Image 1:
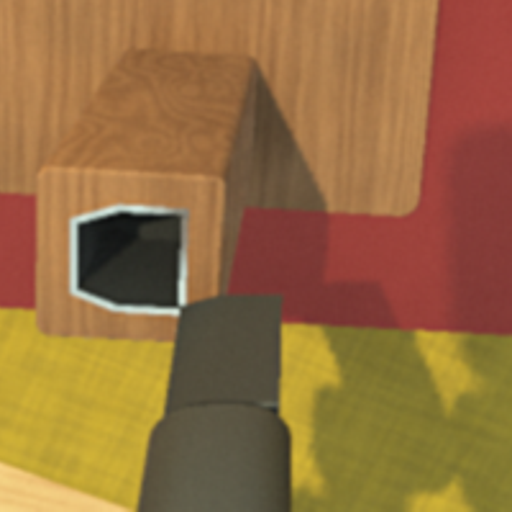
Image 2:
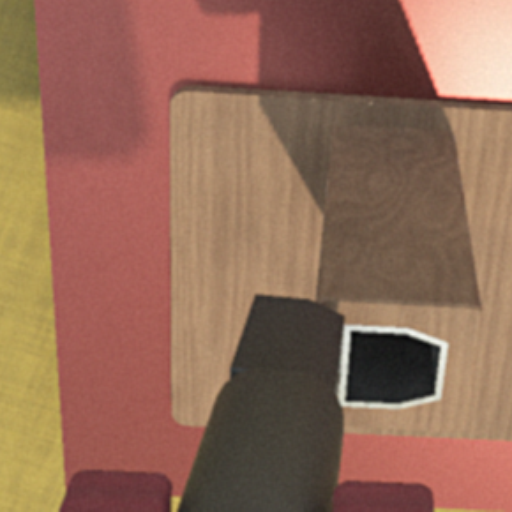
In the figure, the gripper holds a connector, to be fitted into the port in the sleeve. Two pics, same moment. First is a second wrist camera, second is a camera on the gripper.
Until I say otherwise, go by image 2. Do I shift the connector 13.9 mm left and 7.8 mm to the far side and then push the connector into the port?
Not yet. That move goes the wrong way. Tilt the connector's tail end 3 deg right and 12 deg to the far side, pivoting on its tip. Shift the connector 13.9 mm right and 7.8 mm to the far side. Then guide it straight in.
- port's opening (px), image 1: (128, 259)
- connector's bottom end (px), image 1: (230, 330)
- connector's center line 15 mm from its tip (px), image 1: (220, 448)
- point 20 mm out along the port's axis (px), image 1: (80, 378)
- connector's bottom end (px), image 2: (297, 341)
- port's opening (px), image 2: (392, 368)
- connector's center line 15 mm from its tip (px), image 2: (278, 427)
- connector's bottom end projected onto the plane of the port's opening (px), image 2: (299, 324)
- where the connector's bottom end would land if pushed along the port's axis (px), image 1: (233, 315)
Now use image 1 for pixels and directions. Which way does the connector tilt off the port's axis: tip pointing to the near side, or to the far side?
near side
